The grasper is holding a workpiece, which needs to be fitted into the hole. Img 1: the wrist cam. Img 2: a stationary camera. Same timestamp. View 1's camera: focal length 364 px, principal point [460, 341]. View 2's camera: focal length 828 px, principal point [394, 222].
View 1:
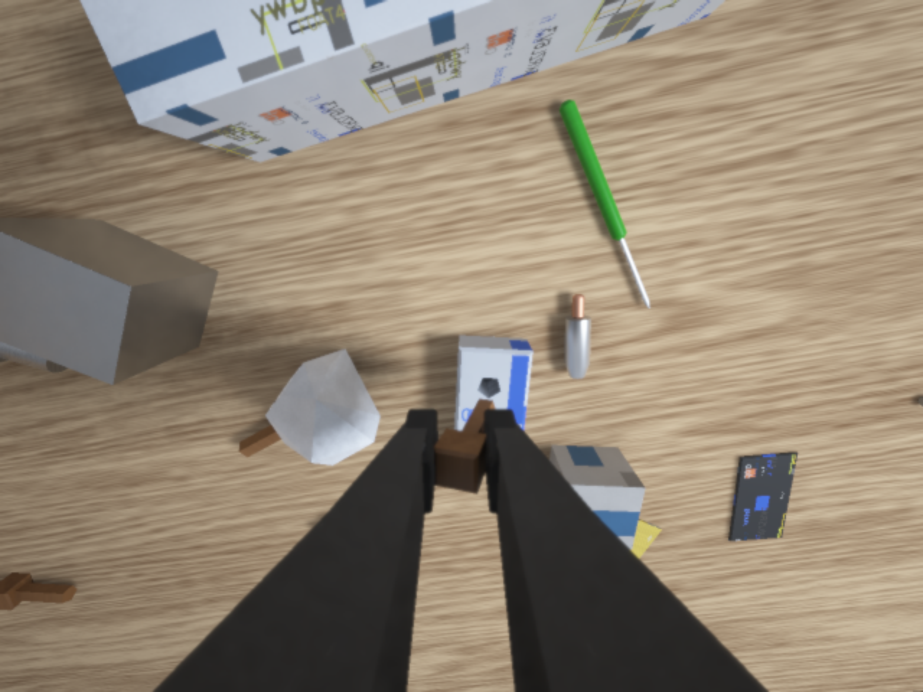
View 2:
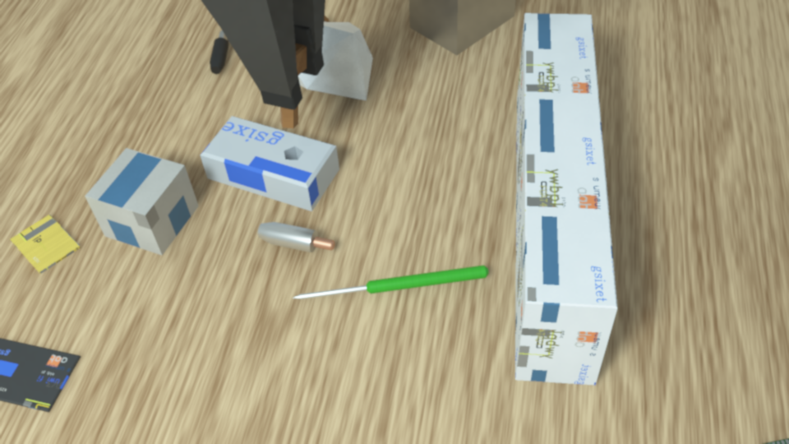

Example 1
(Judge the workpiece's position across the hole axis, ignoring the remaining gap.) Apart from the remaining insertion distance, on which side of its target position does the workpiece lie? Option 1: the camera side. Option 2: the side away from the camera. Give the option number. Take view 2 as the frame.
2
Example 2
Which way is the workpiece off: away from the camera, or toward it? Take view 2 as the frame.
away
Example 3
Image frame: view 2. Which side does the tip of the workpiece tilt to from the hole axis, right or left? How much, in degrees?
left, 9°
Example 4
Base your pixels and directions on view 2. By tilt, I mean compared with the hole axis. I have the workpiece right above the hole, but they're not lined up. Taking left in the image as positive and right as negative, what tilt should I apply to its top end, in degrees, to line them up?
9°
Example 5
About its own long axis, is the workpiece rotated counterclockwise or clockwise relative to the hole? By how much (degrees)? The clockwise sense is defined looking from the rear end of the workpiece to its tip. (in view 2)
counterclockwise, 3°
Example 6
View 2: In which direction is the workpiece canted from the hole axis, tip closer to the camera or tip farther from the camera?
closer
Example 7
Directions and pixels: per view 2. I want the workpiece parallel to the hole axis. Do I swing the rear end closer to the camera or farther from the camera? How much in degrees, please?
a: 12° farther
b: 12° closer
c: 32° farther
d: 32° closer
b
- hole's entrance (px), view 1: [489, 387]
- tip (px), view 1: [485, 408]
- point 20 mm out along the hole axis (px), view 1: [492, 407]
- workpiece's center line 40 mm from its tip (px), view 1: [458, 465]
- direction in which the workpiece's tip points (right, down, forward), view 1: [0.28, -0.28, 0.92]
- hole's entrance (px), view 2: [293, 153]
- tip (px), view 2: [289, 124]
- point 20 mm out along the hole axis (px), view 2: [287, 126]
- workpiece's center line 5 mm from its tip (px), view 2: [289, 116]
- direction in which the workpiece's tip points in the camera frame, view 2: [-0.06, 0.80, 0.59]
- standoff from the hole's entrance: 19.3 mm
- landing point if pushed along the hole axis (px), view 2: [294, 150]
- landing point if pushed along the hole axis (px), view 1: [483, 388]
